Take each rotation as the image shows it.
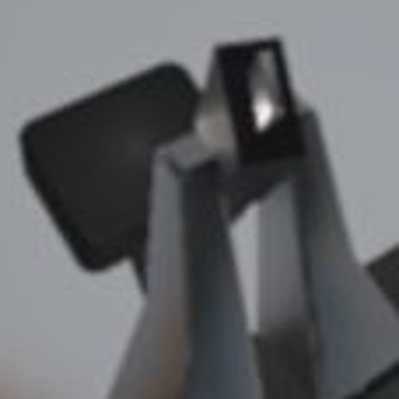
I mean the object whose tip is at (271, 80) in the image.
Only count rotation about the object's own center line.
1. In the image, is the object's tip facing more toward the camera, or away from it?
toward
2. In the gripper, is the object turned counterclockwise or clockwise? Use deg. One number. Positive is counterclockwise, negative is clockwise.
-18
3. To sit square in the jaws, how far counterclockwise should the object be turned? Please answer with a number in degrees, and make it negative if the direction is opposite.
18
